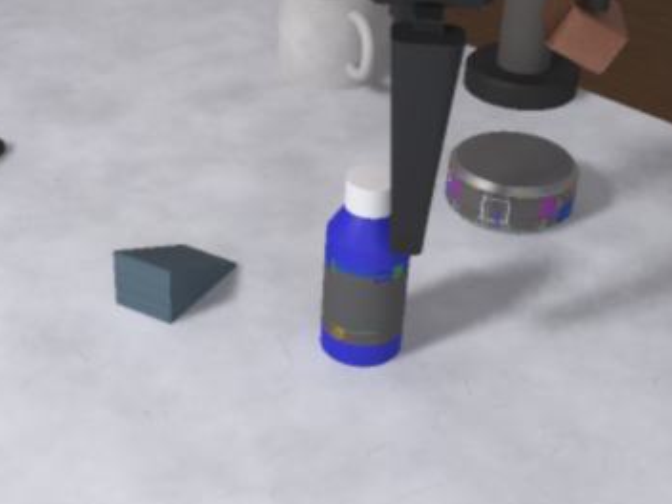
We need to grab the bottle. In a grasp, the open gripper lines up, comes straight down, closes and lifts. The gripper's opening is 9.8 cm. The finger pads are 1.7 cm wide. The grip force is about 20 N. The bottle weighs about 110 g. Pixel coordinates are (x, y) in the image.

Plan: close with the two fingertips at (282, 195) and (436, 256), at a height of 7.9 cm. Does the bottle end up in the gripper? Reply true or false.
true
